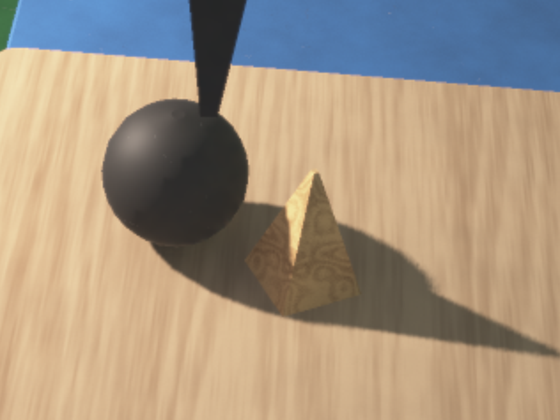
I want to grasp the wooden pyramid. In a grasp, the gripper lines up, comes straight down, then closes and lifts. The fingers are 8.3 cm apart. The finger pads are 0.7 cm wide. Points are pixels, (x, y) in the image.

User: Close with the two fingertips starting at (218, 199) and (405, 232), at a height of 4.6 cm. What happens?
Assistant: It slips out as the fingers close.
